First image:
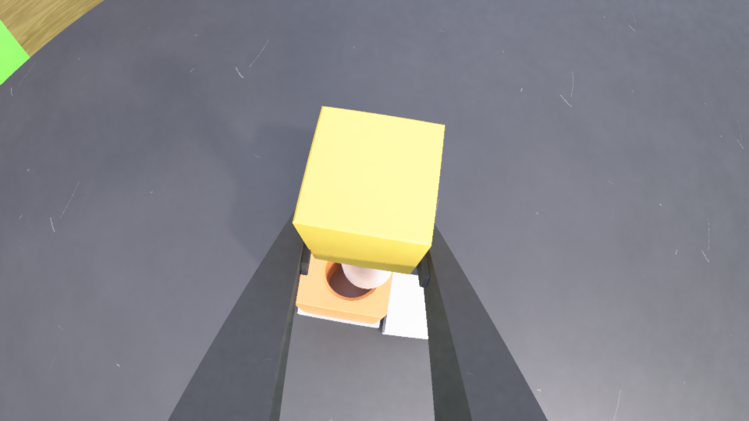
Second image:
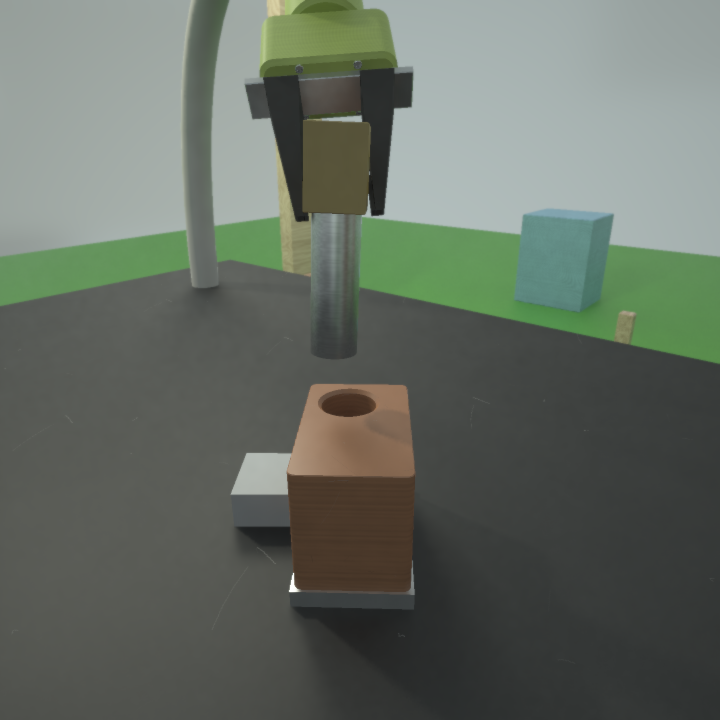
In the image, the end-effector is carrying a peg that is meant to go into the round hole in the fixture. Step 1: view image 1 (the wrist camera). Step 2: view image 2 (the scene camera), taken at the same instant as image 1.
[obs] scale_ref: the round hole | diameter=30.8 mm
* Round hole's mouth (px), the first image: (351,271)
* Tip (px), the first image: (367,263)
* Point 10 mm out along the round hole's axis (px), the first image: (352,267)
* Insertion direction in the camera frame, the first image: [-0.07, 0.35, 0.94]
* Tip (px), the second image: (333,351)
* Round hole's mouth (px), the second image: (348,402)
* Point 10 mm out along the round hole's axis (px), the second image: (348,385)
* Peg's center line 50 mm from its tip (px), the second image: (335,259)
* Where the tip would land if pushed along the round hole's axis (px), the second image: (334,401)
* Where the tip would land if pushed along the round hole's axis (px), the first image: (364,275)

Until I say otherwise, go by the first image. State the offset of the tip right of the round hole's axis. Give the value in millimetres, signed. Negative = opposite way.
8

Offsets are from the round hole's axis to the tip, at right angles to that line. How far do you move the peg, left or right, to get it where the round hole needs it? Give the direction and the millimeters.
8 mm left

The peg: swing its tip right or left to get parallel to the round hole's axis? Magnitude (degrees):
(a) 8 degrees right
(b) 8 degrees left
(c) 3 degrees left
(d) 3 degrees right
c

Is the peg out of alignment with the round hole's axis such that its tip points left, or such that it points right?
Right

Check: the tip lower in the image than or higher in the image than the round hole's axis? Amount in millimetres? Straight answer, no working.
Lower, 2 mm

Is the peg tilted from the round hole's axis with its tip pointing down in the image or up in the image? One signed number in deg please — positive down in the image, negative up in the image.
-2

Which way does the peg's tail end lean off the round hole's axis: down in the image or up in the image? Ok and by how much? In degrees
Down, 2 degrees

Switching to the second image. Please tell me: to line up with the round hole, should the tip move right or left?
Right

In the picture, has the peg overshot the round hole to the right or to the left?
It has overshot to the left.
